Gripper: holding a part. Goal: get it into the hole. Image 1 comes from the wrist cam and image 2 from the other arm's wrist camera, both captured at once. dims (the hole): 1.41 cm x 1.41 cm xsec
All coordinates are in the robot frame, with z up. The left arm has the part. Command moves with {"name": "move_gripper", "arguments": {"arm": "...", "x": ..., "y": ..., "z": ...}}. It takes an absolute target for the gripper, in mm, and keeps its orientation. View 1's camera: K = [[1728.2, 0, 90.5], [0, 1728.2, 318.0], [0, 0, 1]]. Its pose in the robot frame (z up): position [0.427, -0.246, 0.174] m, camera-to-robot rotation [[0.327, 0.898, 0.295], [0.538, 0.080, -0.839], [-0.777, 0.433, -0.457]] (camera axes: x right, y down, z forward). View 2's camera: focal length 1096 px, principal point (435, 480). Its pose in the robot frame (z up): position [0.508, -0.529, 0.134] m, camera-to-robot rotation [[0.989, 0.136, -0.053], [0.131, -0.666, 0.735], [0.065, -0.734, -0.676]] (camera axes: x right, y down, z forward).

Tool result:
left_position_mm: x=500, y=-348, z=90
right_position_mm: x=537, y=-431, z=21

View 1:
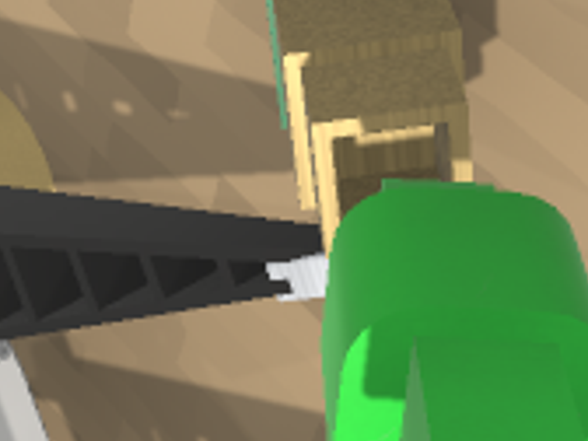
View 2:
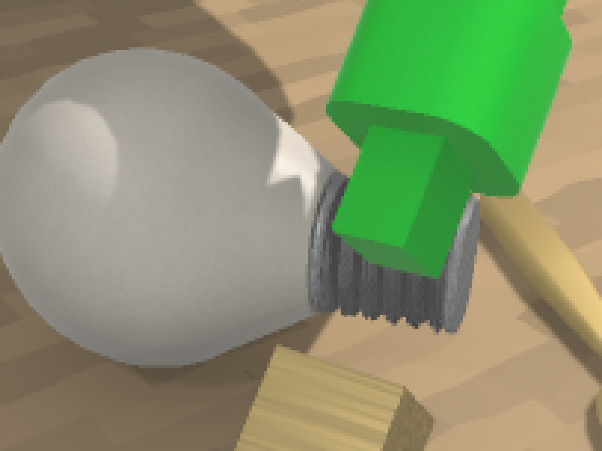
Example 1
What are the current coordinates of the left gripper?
x=500, y=-348, z=90
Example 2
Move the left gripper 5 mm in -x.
{"name": "move_gripper", "arguments": {"arm": "left", "x": 495, "y": -348, "z": 90}}
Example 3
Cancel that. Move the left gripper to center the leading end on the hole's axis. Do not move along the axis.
{"name": "move_gripper", "arguments": {"arm": "left", "x": 504, "y": -350, "z": 92}}
